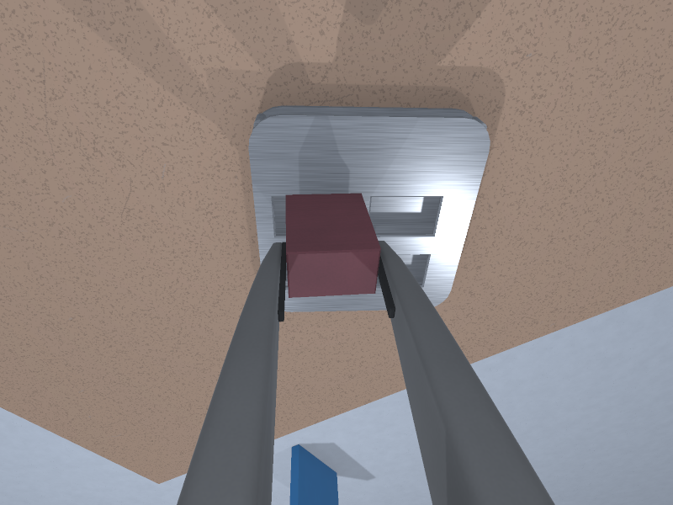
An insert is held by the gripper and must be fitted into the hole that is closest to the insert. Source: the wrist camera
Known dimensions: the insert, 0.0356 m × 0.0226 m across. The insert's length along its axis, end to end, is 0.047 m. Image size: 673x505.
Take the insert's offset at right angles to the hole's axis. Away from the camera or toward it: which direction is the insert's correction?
Away from the camera.
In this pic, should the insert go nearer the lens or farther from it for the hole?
Farther
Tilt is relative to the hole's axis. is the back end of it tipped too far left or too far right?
right
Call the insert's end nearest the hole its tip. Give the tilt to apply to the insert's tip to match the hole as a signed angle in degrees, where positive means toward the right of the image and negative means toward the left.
+2.8°
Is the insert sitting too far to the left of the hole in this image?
No
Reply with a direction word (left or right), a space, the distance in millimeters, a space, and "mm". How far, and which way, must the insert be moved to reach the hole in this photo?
left 7.1 mm
